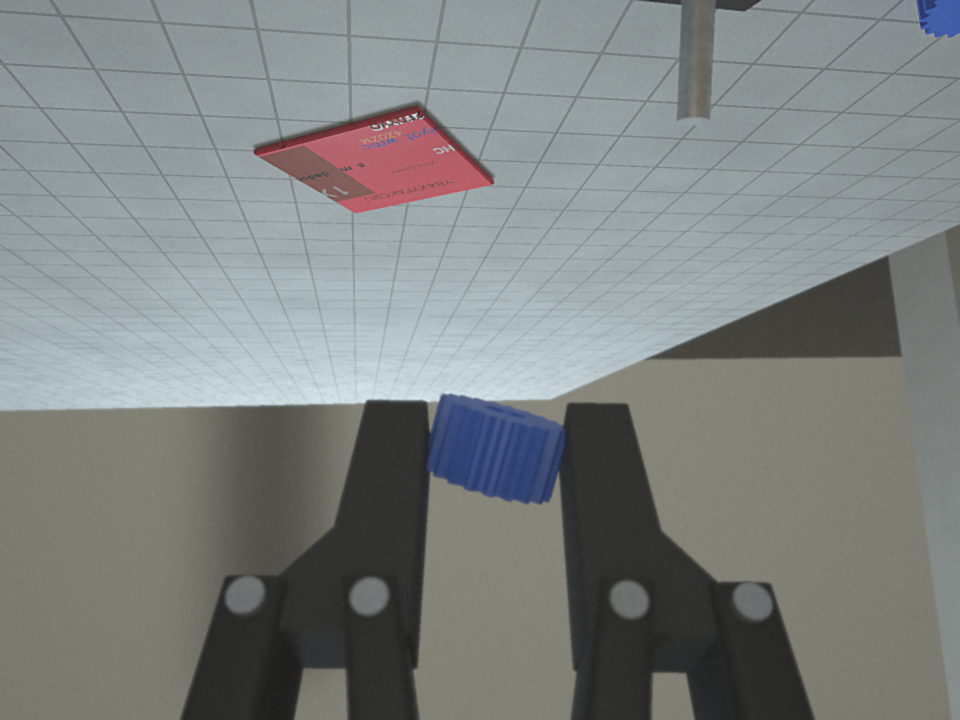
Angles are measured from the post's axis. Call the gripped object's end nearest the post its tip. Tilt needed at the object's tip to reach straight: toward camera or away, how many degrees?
Toward, 5°
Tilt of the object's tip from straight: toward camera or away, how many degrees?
Away, 5°
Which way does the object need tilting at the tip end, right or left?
Left
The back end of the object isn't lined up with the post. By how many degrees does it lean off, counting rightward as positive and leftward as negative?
-14°
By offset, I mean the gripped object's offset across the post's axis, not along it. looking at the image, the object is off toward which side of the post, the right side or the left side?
the left side
